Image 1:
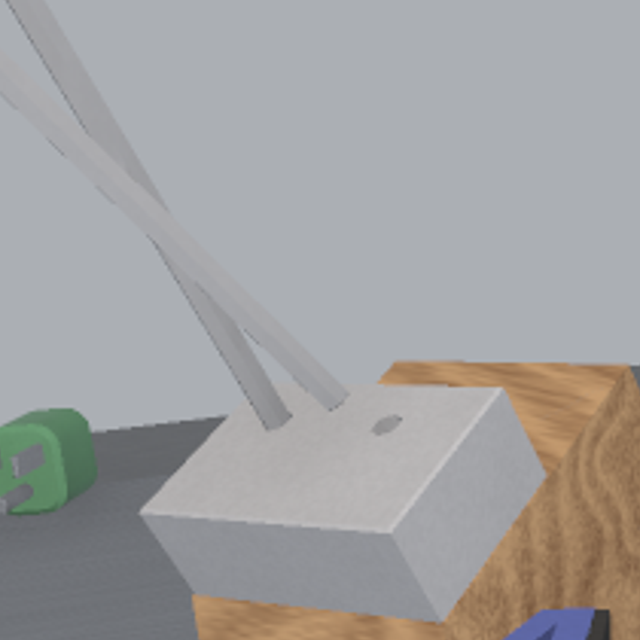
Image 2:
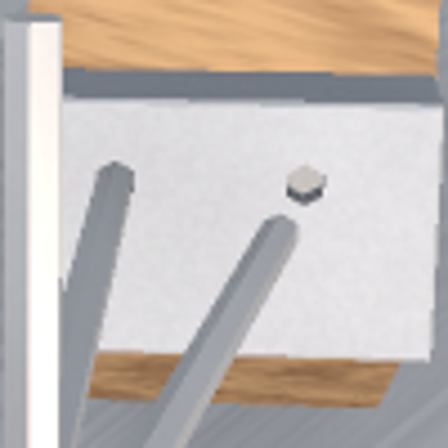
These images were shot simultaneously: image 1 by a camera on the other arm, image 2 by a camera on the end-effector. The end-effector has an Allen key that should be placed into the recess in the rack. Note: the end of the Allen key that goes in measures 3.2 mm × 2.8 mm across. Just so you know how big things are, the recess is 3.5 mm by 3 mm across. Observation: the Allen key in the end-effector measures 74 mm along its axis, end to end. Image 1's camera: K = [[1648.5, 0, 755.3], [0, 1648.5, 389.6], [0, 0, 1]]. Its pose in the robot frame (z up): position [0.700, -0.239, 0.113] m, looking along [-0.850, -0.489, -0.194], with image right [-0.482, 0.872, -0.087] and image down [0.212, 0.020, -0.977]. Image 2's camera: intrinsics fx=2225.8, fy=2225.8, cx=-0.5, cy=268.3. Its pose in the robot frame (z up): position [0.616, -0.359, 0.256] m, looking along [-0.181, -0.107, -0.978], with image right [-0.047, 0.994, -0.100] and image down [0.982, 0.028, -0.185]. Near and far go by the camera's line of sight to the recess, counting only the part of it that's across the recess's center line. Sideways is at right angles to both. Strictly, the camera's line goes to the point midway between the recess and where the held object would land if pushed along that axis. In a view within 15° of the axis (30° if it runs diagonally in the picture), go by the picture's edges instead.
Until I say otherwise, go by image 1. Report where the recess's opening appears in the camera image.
(386, 425)

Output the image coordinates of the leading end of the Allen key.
(337, 400)

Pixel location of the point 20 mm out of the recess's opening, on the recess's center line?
(298, 265)

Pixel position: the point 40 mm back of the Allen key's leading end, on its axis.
(30, 100)

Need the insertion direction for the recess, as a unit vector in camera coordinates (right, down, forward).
[0.30, 0.77, 0.56]

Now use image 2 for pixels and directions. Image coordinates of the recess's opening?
(304, 185)

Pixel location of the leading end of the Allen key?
(281, 230)

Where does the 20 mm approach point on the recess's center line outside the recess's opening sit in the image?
(310, 253)

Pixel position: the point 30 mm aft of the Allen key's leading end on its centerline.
(181, 403)

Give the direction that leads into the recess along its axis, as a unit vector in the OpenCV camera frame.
[0.11, -0.28, 0.95]

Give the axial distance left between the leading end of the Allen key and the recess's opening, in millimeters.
5.2 mm

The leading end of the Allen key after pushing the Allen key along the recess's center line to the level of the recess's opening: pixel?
(280, 213)

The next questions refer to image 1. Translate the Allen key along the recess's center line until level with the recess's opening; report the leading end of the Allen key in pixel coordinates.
(359, 439)

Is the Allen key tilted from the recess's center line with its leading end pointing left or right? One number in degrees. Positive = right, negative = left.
14.7

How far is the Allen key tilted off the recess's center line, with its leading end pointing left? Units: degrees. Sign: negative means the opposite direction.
-14.7

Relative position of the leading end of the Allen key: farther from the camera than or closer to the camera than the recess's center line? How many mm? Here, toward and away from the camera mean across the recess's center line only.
Closer, 0.1 mm

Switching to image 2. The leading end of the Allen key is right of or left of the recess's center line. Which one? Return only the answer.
Left

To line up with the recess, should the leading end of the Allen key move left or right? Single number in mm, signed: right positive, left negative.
1.8
